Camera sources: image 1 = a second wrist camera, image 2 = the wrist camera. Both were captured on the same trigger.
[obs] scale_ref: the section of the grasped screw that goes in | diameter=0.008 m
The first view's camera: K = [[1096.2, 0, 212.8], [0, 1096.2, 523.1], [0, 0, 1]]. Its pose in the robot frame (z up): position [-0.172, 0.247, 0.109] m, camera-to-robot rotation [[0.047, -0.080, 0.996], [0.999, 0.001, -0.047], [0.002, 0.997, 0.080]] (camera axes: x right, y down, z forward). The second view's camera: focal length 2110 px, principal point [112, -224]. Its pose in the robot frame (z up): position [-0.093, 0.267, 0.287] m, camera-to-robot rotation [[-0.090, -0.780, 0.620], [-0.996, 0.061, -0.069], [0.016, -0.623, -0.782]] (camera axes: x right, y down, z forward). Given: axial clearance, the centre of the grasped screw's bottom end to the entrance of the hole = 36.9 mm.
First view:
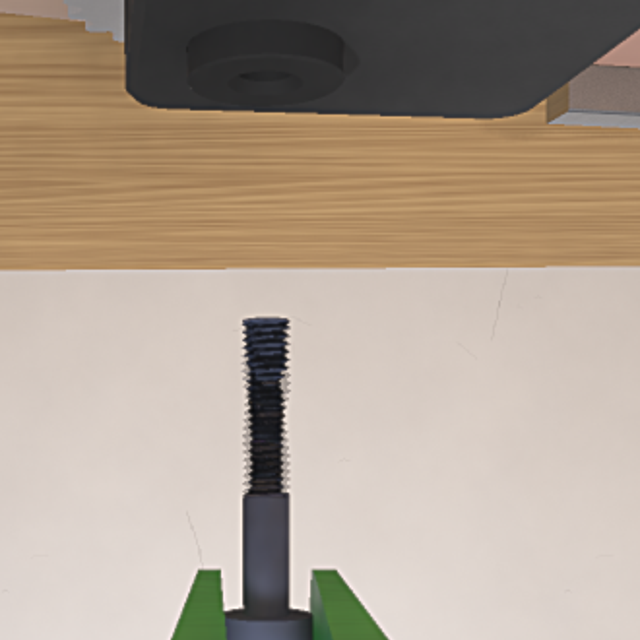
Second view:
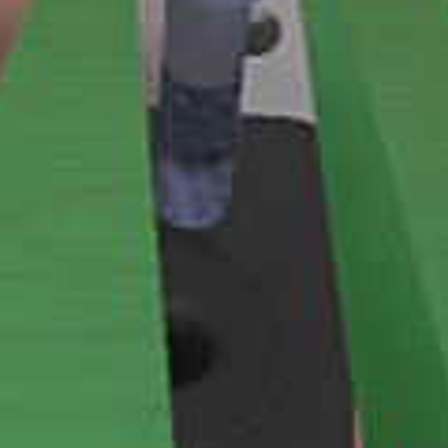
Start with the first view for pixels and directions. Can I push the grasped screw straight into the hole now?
Yes. It's lined up and straight, so guide it straight in.
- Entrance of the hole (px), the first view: [265, 83]
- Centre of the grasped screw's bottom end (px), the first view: [266, 319]
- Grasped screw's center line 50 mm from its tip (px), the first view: [266, 627]
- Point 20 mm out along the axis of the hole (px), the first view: [265, 212]
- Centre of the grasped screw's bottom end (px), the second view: [190, 194]
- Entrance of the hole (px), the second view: [177, 343]
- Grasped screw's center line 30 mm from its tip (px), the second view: [205, 42]
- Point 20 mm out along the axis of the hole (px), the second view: [185, 268]
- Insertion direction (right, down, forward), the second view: [-0.02, 0.62, 0.78]
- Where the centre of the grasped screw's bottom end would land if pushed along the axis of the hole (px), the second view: [176, 343]
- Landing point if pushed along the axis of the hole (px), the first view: [266, 83]
